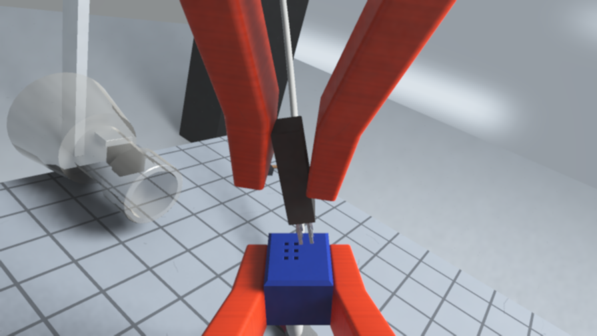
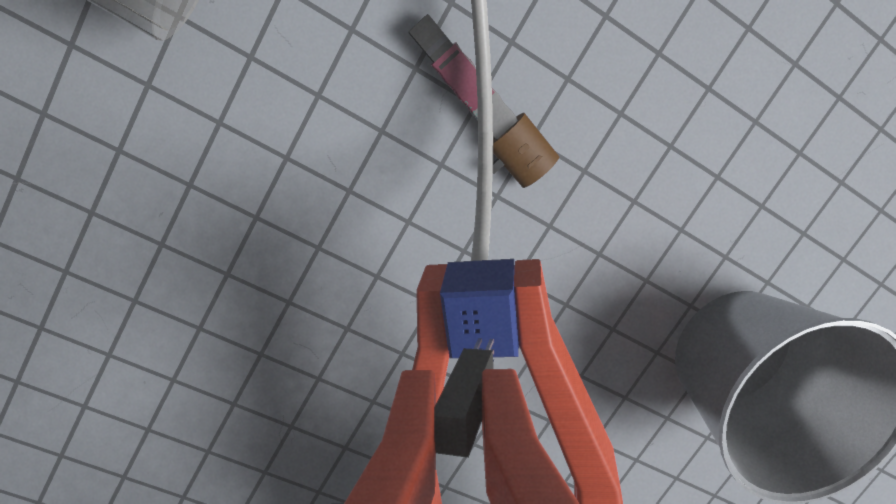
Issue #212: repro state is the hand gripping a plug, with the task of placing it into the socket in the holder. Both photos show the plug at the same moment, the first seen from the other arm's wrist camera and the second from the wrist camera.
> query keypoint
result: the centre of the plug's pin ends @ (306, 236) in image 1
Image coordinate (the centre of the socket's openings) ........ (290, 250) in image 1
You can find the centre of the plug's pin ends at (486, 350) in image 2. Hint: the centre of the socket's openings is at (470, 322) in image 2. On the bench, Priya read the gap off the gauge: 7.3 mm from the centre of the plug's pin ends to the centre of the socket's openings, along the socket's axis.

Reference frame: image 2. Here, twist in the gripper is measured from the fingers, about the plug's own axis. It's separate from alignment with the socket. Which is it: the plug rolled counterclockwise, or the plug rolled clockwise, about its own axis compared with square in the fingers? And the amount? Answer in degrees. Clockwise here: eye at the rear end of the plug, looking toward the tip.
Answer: 3° counterclockwise
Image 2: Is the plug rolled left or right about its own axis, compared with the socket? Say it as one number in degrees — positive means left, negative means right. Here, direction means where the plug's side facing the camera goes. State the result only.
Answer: -1
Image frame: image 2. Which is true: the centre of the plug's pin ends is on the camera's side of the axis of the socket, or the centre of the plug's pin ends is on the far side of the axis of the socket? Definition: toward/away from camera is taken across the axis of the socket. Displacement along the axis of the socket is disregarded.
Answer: Far side
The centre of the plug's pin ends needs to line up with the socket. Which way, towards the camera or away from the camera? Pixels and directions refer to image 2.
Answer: Towards
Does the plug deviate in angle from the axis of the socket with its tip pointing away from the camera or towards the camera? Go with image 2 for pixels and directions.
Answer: Away
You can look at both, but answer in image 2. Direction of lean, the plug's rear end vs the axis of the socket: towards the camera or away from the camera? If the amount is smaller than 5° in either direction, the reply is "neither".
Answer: neither
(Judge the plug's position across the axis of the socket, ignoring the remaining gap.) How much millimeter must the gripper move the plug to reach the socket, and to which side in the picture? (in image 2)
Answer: 4.3 mm to the left
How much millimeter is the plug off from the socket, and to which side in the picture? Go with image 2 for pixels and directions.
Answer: 4.3 mm to the right
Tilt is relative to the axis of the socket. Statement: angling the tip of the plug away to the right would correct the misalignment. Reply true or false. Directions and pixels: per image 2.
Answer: false
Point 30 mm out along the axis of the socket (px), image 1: (289, 150)
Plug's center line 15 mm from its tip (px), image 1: (297, 183)
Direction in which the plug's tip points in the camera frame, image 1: [0.15, 0.88, 0.46]
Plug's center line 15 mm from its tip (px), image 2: (469, 389)
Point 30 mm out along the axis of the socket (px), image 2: (456, 413)
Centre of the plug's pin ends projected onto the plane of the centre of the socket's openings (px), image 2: (488, 331)
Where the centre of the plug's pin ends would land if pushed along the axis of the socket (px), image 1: (306, 257)
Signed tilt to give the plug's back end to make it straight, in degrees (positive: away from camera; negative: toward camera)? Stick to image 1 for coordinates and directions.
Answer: -6°
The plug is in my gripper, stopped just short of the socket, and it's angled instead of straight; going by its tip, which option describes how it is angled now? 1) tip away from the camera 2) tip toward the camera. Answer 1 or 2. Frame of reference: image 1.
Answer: 2
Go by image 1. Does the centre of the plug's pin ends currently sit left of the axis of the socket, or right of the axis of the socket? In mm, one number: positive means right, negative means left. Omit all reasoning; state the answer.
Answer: +3.9
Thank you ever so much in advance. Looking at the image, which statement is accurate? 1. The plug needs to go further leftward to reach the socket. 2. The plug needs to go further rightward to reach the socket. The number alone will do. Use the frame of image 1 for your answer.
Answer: 1
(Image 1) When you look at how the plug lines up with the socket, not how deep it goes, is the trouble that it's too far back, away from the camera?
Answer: No
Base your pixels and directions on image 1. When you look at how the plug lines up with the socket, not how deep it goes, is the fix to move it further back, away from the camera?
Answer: Yes
